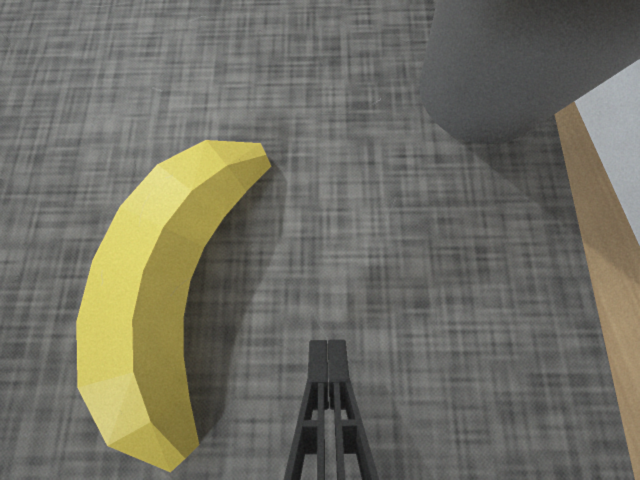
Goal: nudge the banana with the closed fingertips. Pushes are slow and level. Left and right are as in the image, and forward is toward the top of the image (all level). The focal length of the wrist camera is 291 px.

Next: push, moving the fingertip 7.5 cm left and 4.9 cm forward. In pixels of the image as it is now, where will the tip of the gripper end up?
(138, 221)

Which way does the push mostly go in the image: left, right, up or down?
left

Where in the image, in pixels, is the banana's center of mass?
(164, 275)

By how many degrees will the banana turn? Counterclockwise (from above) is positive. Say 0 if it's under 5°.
20

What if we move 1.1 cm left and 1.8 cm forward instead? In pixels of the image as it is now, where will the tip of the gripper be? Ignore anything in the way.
(296, 301)

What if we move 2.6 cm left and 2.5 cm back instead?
(249, 433)
